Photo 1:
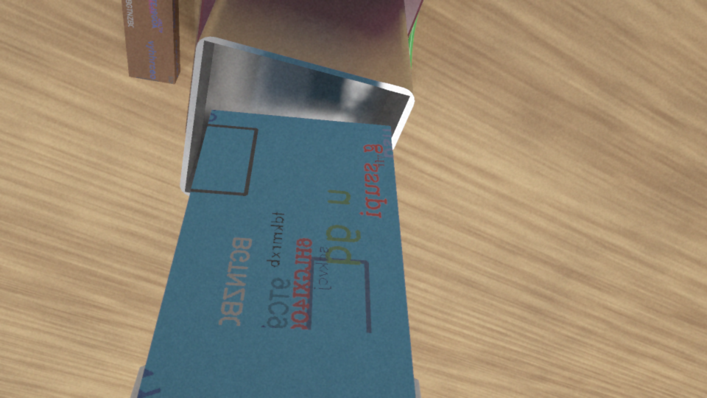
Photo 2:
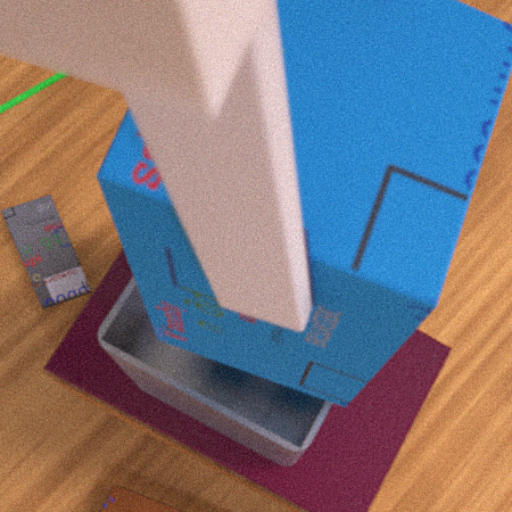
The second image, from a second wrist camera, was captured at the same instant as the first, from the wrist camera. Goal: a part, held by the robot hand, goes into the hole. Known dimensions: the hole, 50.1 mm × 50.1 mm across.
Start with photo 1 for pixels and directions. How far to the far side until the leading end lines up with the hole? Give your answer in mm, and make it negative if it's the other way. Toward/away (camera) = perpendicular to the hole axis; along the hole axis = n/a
-5.2
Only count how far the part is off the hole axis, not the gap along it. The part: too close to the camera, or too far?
Too far
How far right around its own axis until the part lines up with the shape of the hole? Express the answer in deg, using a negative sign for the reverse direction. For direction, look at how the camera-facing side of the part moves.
9.5
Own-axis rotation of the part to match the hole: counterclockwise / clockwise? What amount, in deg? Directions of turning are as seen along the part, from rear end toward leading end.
9.5° clockwise
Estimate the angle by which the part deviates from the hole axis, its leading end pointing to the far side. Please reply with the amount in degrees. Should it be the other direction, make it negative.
-1.2
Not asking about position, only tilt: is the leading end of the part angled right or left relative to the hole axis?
Left
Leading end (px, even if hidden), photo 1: (297, 180)
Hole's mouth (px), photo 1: (288, 147)
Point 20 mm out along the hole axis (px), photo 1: (280, 200)
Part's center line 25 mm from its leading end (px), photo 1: (291, 254)
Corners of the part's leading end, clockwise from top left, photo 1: (214, 110), (388, 126), (364, 236), (221, 226)
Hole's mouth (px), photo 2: (257, 301)
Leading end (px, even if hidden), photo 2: (285, 287)
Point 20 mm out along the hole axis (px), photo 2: (257, 272)
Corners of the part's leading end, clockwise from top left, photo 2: (229, 173), (399, 241), (343, 405), (160, 339)
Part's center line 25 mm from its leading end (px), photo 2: (295, 243)
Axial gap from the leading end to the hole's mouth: 6.4 mm
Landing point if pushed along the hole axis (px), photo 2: (284, 296)
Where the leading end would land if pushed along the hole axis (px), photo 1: (299, 164)
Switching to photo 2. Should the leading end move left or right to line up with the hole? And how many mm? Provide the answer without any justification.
6.1 mm left
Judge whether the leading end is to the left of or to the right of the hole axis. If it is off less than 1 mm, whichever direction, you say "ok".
Right
